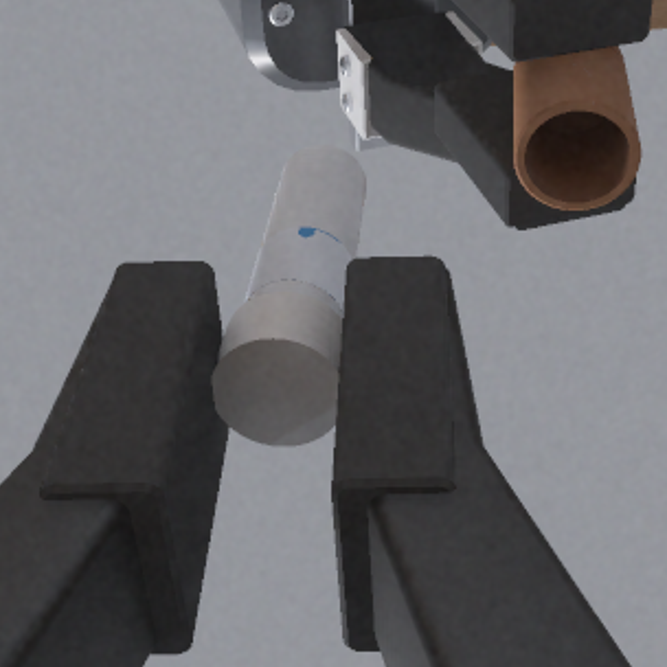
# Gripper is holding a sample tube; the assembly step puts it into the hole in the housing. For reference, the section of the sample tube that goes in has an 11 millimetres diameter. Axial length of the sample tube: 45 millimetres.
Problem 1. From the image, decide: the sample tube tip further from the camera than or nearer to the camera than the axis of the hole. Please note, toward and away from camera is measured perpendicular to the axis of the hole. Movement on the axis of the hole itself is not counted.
Further
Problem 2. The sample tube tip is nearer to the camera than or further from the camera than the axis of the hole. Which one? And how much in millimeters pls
Further, 4.7 mm
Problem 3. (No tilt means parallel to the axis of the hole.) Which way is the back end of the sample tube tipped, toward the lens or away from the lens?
Toward the lens
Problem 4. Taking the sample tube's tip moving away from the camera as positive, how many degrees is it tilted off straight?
2°
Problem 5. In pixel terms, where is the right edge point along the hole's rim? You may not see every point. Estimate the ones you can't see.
x=630, y=162
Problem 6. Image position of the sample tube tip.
x=324, y=179
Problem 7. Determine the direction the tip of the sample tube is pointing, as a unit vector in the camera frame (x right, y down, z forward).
[0.04, -0.50, 0.86]
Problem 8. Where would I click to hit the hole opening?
x=577, y=158
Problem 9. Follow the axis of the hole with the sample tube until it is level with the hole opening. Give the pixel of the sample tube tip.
x=327, y=169
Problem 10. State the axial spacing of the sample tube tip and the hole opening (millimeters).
2.6 mm
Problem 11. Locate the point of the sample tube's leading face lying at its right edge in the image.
x=362, y=182
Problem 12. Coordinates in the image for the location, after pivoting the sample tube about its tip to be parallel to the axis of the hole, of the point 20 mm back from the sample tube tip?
x=302, y=266
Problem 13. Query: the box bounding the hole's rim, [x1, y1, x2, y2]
[524, 111, 630, 202]
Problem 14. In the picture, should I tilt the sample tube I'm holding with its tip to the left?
No
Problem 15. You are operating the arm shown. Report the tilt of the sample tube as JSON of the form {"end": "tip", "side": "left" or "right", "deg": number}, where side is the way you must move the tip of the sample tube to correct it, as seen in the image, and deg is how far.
{"end": "tip", "side": "right", "deg": 2}
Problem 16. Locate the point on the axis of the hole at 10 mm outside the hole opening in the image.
x=581, y=198
